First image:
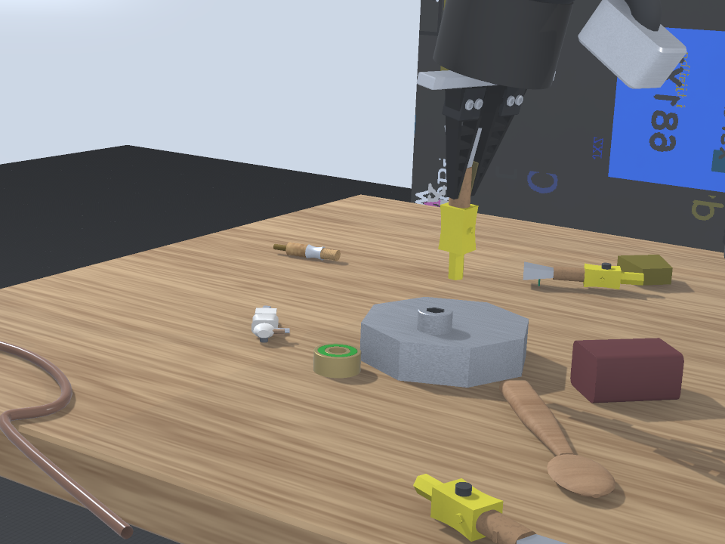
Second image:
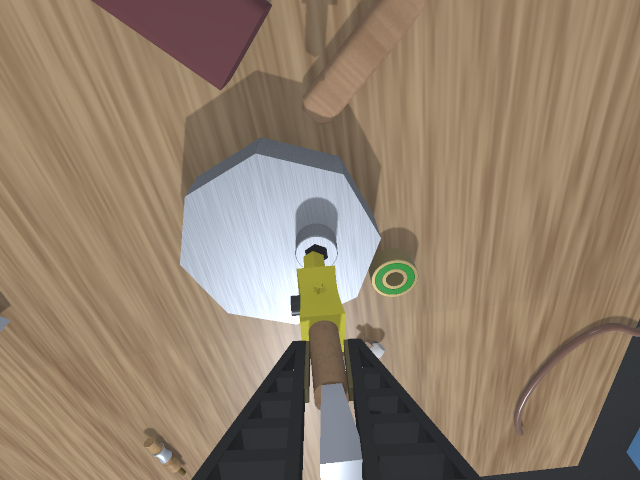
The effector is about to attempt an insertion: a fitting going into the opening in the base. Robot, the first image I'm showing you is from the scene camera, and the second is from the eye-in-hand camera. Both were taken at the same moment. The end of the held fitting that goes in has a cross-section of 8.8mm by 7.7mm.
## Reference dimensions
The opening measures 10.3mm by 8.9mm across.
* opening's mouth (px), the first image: (435, 310)
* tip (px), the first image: (455, 277)
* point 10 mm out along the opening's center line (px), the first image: (436, 292)
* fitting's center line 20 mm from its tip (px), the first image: (457, 242)
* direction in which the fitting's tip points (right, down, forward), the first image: [-0.02, 0.95, 0.32]
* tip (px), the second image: (313, 260)
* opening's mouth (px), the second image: (316, 254)
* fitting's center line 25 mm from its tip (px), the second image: (319, 301)
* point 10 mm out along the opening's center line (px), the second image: (317, 267)
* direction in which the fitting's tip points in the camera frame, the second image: [-0.09, -0.52, 0.85]
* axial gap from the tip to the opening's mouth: 20.5 mm
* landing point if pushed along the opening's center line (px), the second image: (312, 232)
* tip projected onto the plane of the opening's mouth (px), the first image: (453, 314)
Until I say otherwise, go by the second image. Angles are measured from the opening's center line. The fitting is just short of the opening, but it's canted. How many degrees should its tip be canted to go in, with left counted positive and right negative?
-3°
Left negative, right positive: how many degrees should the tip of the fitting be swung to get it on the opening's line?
3°
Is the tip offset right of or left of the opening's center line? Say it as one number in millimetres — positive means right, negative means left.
-1.3
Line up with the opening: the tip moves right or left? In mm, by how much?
1.3 mm right
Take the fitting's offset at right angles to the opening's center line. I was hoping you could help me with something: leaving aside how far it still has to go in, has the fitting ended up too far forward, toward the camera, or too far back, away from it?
forward
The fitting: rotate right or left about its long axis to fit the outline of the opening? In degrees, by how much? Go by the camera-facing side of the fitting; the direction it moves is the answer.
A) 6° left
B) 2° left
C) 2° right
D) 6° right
A
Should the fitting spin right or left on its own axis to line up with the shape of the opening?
left
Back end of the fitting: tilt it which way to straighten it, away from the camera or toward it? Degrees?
Away from the camera, 2°
